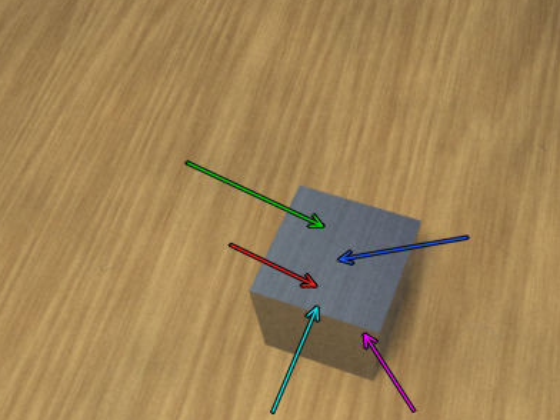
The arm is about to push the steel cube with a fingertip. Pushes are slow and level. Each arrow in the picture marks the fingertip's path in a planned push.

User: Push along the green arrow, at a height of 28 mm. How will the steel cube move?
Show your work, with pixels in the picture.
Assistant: The push goes from [187, 162] to [322, 225].
In the picture, it goes mostly right.
The center of mass is at [337, 286]. Projected to the push's height, it's at [337, 270].
The push's line passes above the center of mass.
Pushing right, above the center of mass, turns it clockwise.
Answer: It slides, and turns clockwise by about 30° (seen from above).
